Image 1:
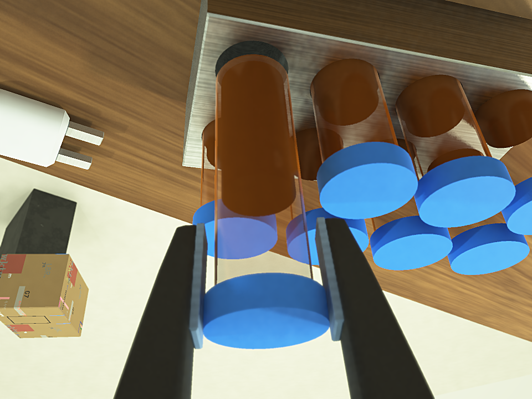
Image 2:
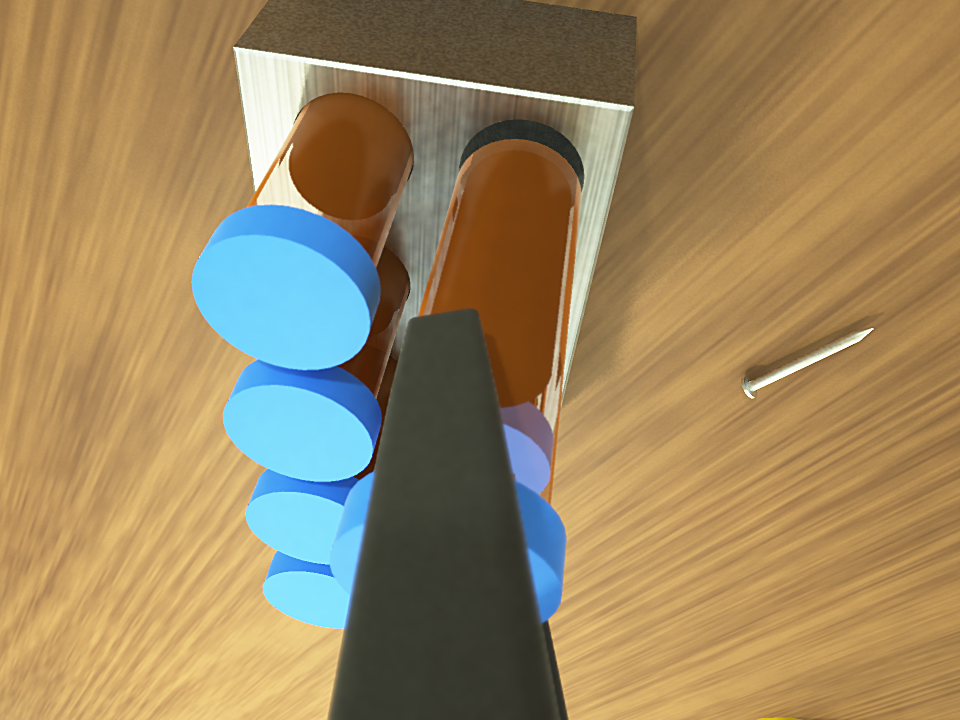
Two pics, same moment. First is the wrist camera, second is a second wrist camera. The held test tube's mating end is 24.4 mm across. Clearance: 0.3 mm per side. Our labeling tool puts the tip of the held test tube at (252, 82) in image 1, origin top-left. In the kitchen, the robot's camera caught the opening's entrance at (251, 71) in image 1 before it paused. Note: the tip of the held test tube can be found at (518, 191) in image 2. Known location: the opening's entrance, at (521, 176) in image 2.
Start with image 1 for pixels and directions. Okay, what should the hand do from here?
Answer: It's lined up and straight, so slide it straight in.
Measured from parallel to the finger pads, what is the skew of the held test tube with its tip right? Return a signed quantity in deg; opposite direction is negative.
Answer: 0
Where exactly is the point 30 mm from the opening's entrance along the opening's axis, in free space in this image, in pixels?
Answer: (255, 137)
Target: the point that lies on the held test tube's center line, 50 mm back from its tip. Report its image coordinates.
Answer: (259, 207)
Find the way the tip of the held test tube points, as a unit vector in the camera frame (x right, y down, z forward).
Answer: [-0.06, -0.83, 0.56]
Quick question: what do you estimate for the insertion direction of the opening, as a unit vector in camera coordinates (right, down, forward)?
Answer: [-0.06, -0.83, 0.56]
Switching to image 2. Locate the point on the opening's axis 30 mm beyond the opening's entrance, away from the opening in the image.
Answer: (502, 273)
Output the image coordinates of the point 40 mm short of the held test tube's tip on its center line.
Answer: (491, 335)
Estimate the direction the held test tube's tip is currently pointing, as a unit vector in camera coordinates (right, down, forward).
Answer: [0.14, -0.72, 0.68]
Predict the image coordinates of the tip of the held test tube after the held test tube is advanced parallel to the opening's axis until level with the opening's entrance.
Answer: (521, 175)
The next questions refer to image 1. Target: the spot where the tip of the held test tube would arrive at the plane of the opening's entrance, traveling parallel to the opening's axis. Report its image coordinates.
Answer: (251, 71)
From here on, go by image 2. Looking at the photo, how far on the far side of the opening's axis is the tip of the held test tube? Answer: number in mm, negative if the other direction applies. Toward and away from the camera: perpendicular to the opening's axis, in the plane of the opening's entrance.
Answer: 0
